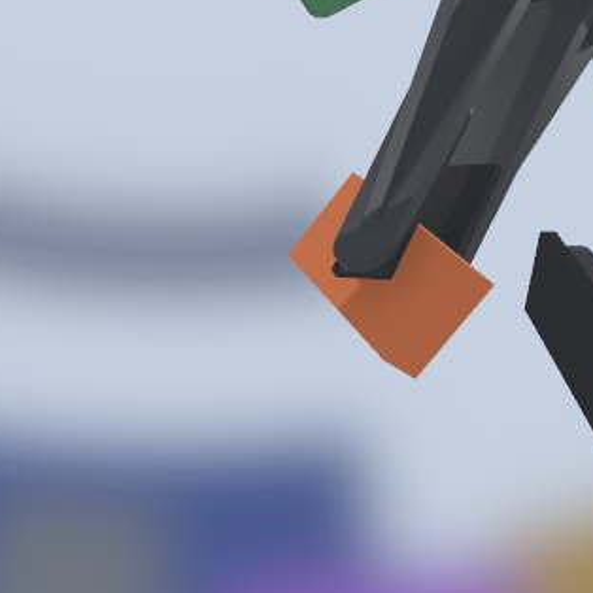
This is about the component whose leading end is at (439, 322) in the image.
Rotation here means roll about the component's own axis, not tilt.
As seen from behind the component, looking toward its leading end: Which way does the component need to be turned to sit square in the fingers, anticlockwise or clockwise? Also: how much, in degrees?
anticlockwise, 16 deg

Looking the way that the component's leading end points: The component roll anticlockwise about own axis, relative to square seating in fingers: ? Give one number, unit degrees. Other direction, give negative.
-16
